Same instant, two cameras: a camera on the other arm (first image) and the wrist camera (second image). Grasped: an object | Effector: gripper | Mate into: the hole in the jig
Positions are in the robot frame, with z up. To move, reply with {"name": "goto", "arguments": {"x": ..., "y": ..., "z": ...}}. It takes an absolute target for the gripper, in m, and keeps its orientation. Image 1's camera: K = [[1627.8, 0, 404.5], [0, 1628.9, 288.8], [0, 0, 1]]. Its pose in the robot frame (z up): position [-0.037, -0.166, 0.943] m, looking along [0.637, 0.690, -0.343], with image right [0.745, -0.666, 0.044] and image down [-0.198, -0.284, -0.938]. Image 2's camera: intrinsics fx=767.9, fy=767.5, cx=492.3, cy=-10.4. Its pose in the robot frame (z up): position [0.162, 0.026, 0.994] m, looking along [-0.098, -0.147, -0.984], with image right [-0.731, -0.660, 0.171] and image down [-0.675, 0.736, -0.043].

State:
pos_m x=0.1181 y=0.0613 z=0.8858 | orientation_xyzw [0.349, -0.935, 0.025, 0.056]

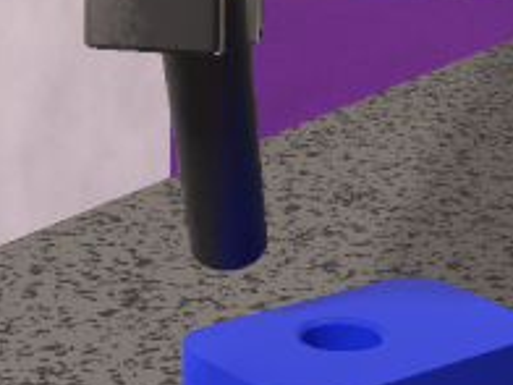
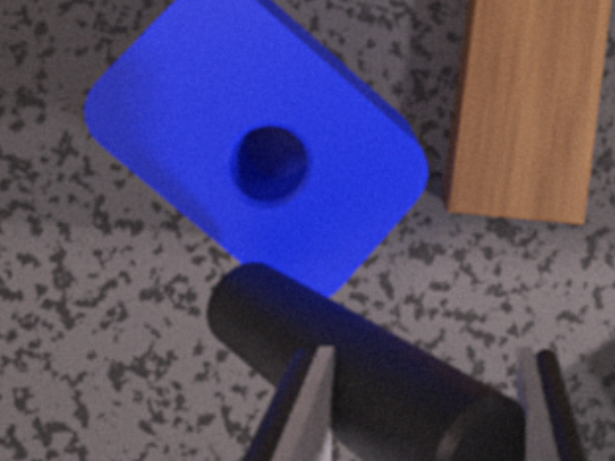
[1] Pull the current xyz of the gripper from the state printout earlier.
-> x=0.1181 y=0.0613 z=0.8858
